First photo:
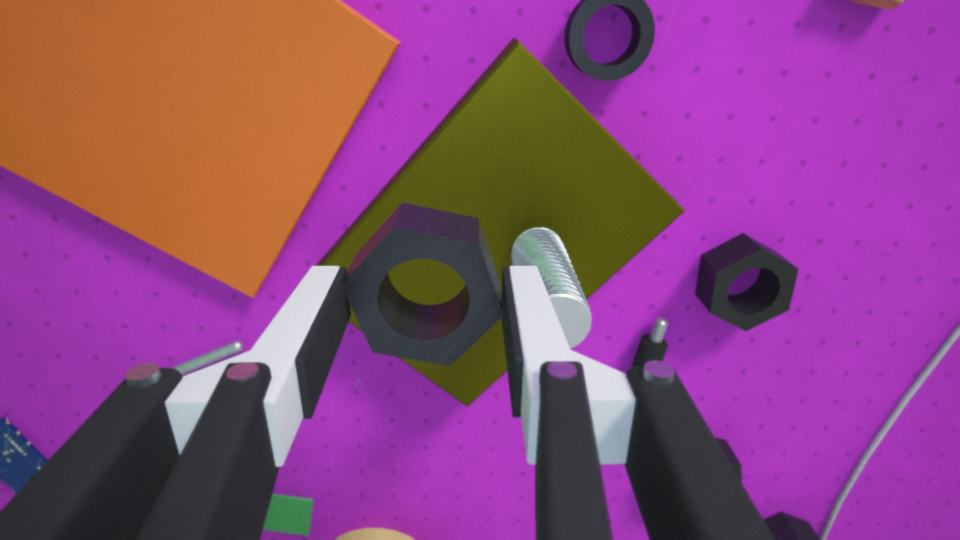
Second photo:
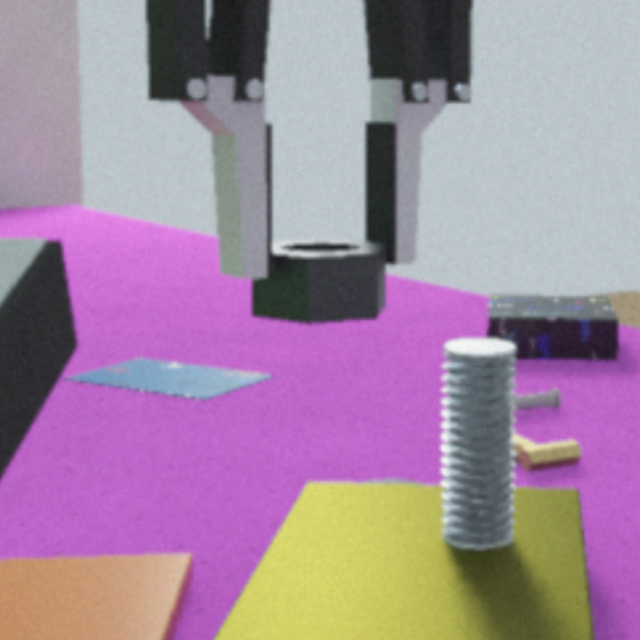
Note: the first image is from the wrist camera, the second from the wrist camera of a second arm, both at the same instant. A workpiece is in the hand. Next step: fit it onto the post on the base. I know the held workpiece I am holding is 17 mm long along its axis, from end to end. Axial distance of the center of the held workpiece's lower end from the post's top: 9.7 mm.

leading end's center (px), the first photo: (428, 268)
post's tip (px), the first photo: (558, 324)
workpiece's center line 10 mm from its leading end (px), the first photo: (425, 286)
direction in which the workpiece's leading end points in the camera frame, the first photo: [-0.02, -0.42, 0.91]
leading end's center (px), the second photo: (320, 312)
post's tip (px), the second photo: (480, 345)
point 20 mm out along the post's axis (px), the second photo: (481, 271)
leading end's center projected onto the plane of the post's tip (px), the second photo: (320, 348)
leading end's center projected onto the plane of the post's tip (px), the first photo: (430, 253)
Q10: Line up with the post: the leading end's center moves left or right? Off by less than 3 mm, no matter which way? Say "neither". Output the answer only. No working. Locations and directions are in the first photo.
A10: right
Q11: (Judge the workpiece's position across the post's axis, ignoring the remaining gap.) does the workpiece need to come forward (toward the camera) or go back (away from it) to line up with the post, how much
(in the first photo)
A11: back, 25.9 mm
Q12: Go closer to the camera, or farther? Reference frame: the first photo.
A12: Farther.
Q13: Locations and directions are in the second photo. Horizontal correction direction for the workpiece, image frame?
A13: right
